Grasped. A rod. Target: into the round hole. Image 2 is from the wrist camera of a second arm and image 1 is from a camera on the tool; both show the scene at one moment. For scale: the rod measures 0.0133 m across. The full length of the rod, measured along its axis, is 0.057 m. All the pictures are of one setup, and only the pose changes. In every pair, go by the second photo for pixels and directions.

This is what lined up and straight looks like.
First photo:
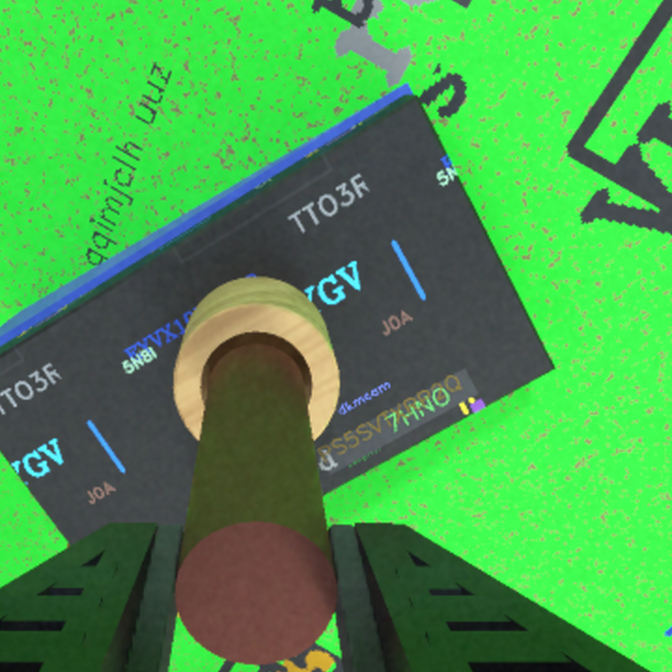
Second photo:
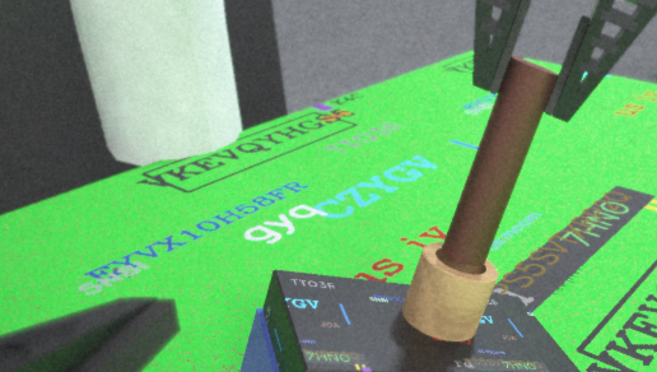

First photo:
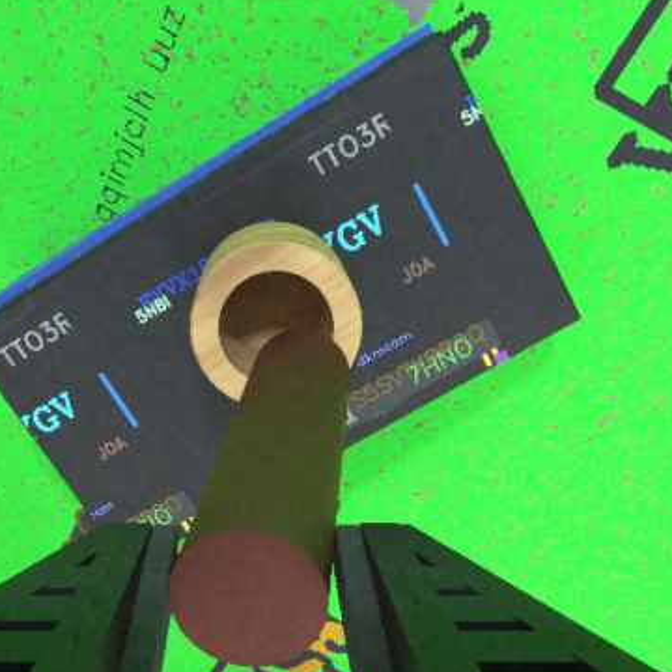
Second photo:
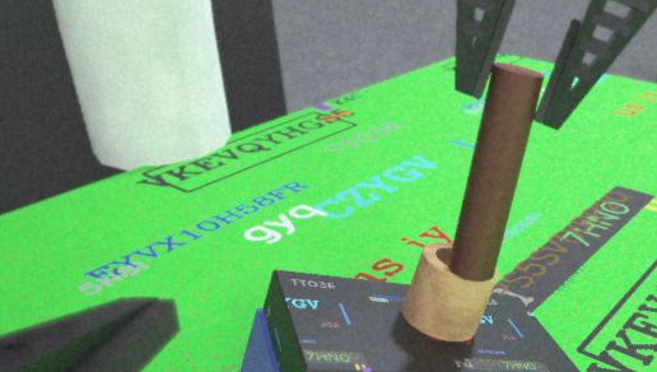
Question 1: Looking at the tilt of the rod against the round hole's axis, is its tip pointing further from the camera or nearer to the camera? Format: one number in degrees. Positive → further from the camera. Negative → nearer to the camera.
2.9
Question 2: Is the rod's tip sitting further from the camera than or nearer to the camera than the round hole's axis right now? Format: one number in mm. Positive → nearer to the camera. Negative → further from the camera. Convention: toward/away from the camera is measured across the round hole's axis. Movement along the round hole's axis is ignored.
6
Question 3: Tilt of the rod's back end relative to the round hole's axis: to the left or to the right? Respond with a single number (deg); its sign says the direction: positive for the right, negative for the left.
-6.9
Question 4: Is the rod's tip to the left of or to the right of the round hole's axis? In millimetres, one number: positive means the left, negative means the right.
-4
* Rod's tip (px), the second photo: [471, 269]

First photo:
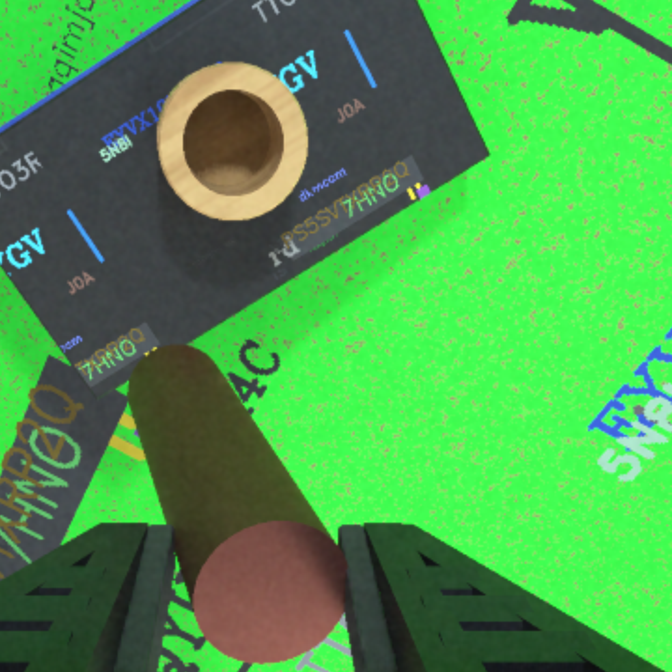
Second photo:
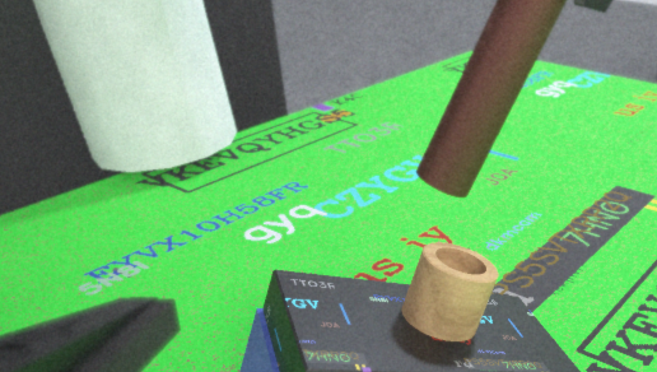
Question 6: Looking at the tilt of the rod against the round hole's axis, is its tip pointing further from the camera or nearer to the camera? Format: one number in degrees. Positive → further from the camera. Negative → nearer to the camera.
0.4
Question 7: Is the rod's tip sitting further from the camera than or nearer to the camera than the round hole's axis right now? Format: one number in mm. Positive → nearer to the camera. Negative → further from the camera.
30
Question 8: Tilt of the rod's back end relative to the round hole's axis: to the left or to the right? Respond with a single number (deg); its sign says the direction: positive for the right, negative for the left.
6.5
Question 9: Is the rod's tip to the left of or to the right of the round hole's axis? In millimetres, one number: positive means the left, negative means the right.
12
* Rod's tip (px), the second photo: [442, 182]

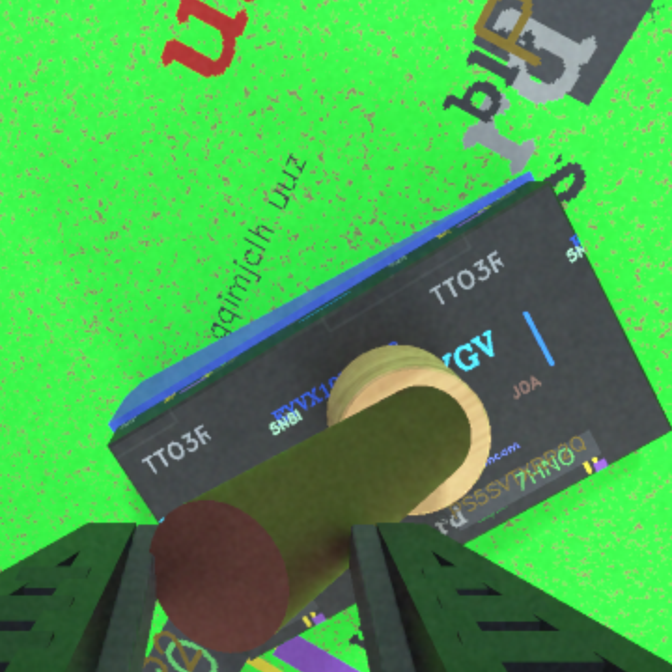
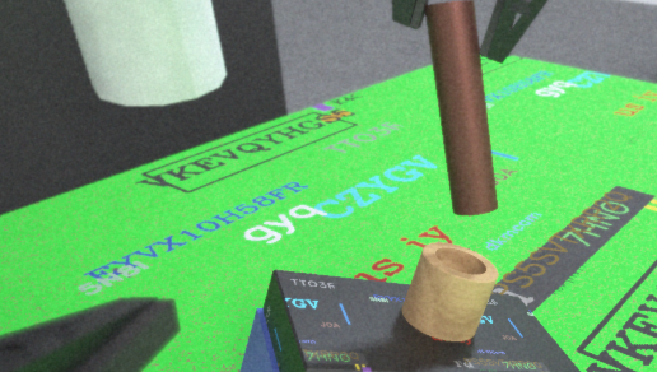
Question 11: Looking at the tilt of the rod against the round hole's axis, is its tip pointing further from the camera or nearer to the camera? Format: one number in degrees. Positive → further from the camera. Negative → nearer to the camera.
-1.1
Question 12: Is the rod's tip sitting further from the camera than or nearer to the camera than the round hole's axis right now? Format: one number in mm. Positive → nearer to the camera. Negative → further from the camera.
-5
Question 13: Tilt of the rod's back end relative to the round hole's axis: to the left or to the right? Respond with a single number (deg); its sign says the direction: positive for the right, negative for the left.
-26.8
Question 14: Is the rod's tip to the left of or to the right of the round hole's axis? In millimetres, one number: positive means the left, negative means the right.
1
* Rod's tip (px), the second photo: [475, 209]

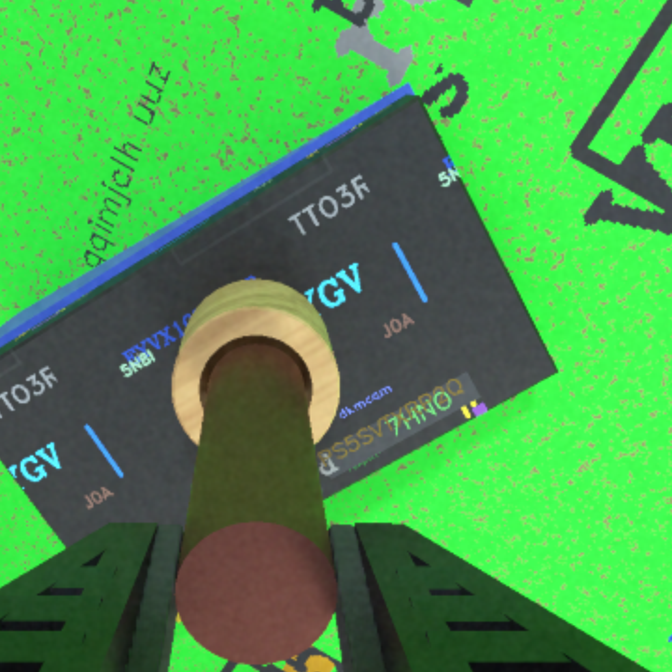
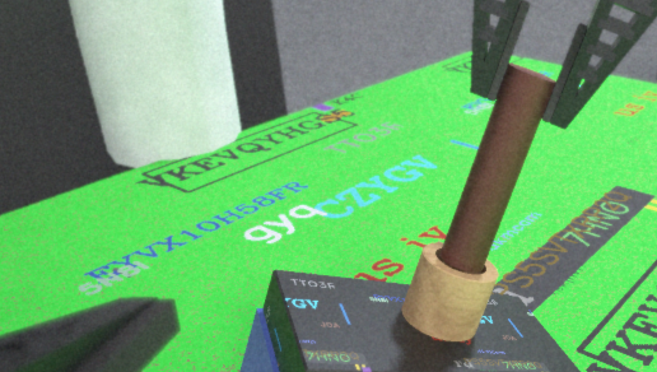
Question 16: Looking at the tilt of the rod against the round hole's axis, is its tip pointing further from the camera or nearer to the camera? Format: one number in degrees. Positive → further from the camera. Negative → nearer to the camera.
0.0
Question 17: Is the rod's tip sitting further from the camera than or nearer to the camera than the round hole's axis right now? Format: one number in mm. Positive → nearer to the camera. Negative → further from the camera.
0
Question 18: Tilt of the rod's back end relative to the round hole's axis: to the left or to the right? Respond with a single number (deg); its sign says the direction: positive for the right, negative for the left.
0.0
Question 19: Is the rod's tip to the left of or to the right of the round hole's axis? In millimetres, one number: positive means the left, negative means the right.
0
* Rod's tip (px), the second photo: [461, 260]

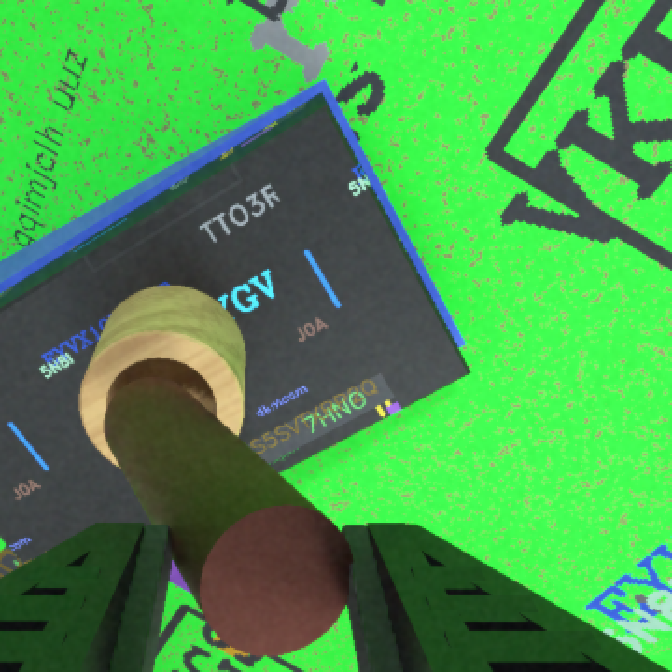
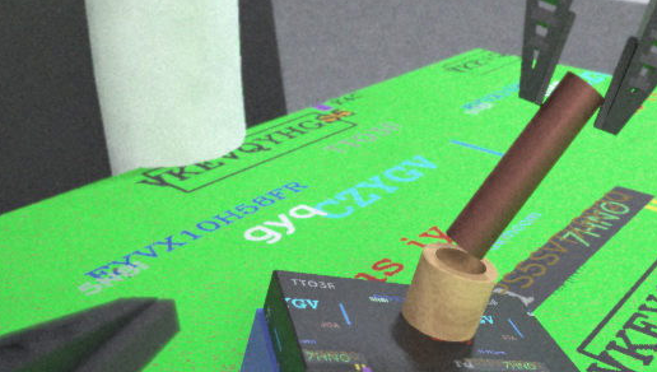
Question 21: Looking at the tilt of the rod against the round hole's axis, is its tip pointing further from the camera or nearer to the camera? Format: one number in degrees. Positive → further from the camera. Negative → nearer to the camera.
-12.4
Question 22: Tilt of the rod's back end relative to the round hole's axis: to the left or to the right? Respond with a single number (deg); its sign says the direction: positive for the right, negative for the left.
16.6
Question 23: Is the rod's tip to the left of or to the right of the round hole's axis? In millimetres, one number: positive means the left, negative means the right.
1
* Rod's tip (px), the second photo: [463, 245]
